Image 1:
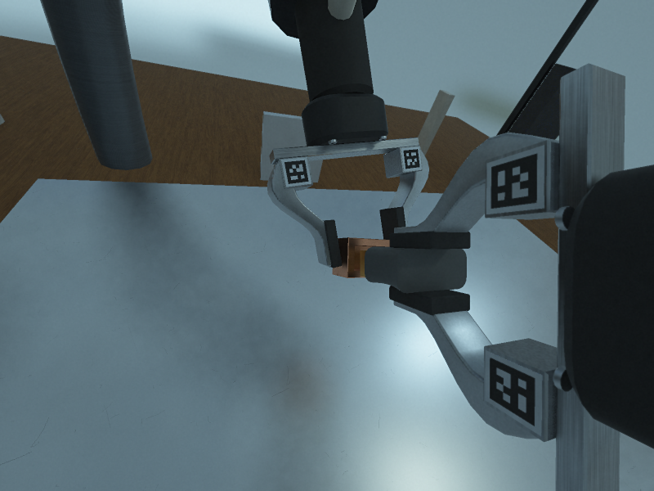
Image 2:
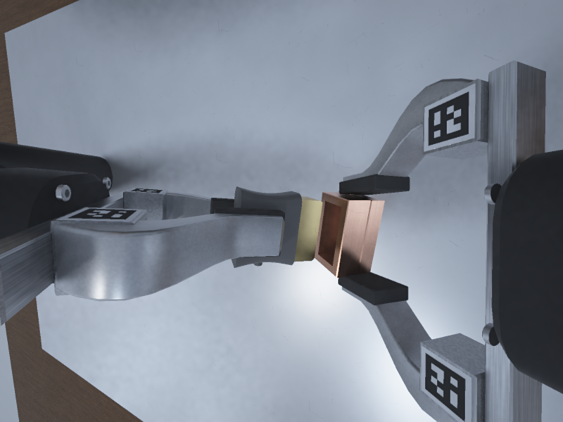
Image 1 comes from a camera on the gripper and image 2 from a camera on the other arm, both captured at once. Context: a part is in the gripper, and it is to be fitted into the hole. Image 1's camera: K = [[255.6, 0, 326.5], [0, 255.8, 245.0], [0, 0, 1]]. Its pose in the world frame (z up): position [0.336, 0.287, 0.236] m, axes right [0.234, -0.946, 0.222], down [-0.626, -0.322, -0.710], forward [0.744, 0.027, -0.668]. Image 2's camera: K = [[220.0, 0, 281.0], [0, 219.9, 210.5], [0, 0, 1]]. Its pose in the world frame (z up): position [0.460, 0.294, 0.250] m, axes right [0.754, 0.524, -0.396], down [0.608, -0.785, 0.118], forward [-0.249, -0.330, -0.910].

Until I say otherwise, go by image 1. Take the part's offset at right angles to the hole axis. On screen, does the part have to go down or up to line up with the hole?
Up
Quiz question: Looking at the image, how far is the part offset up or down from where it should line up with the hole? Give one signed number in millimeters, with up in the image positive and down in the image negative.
-1.9 mm
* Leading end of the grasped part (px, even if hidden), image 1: (383, 262)
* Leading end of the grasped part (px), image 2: (312, 227)
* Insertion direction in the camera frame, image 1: [-0.37, 0.01, 0.93]
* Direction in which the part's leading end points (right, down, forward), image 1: [-0.32, -0.02, 0.95]
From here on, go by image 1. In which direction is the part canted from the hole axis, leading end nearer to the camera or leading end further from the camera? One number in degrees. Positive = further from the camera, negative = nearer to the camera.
3
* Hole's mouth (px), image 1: (377, 258)
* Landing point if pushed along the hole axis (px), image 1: (374, 261)
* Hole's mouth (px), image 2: (328, 232)
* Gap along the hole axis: 9.9 mm
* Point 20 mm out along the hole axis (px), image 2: (296, 234)
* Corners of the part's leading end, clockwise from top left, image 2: (310, 198), (322, 202), (314, 259), (303, 249)
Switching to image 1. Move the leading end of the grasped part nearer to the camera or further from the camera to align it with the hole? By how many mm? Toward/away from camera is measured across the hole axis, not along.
Further, 2.5 mm
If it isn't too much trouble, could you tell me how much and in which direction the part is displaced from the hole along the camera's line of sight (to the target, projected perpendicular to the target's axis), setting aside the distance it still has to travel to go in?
2.5 mm toward the camera
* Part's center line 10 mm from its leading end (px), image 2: (295, 227)
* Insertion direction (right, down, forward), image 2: [0.93, -0.01, 0.38]
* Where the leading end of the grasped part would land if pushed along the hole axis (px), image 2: (327, 227)
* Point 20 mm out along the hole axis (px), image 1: (397, 259)
